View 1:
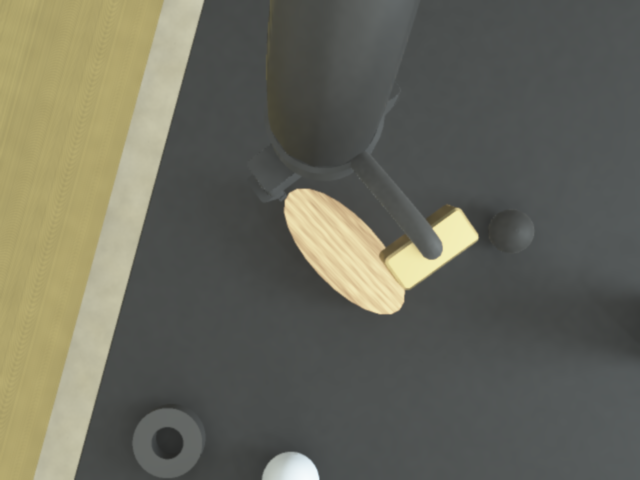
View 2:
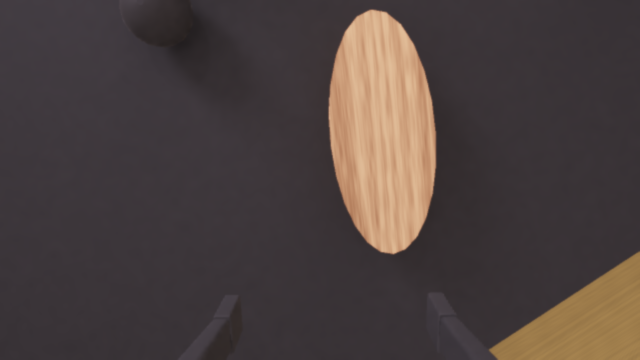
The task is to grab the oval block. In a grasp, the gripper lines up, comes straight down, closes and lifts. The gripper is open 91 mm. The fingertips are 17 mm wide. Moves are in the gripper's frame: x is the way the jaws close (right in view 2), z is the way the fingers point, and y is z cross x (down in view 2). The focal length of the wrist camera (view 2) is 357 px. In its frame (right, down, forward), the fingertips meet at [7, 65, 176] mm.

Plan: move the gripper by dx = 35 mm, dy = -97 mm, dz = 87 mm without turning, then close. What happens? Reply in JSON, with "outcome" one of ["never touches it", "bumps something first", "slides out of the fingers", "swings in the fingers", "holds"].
{"outcome": "holds"}
